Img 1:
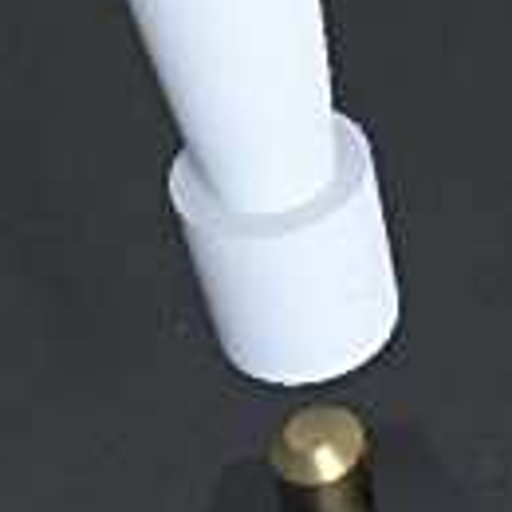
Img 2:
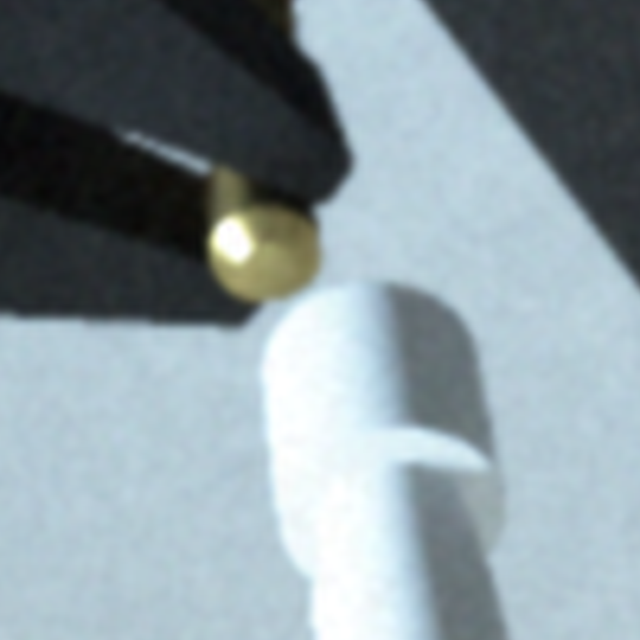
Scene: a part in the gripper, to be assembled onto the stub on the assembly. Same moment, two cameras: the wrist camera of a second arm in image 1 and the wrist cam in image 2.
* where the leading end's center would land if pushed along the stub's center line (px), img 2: (369, 339)

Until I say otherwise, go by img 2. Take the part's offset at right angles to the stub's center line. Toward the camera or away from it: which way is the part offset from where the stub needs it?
Away

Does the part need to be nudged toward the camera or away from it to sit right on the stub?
Toward it
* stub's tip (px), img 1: (311, 430)
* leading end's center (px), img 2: (372, 366)
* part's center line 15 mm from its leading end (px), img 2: (393, 501)
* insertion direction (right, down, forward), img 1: [0.12, 0.65, 0.75]
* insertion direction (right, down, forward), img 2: [-0.17, -0.69, 0.70]
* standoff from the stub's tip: 3.5 mm
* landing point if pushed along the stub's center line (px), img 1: (316, 340)
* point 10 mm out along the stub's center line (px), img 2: (274, 348)
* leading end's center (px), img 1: (308, 315)
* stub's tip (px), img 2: (268, 269)
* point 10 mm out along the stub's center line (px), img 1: (284, 355)
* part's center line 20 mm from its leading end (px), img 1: (261, 133)

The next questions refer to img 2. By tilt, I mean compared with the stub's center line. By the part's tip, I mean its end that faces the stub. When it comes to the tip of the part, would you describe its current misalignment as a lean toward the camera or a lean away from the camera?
Toward

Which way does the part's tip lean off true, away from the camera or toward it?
Toward
